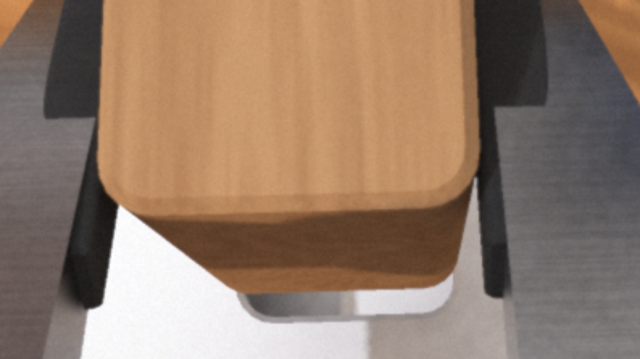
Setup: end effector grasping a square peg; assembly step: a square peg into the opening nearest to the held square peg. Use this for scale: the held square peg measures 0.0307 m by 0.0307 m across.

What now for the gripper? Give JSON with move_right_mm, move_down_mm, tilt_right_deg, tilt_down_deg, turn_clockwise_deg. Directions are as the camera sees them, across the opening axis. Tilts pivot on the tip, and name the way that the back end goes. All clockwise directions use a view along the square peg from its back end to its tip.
{"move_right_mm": 0.0, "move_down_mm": -0.1, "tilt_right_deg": 0, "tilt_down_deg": 0, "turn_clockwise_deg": 0}
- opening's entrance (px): (346, 207)
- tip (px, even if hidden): (335, 168)
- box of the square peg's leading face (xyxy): [222, 57, 449, 285]
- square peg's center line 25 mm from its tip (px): (323, 132)
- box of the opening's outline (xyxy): [241, 101, 455, 317]
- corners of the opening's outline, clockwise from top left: (243, 106), (447, 101), (455, 311), (241, 317)
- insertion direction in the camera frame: [0.00, 0.32, 0.95]
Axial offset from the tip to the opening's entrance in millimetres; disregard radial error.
Unclear when looking along the axis: roughly 30 to 54 mm. A side view would settle it.
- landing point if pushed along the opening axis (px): (346, 207)
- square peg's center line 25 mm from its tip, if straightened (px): (324, 132)
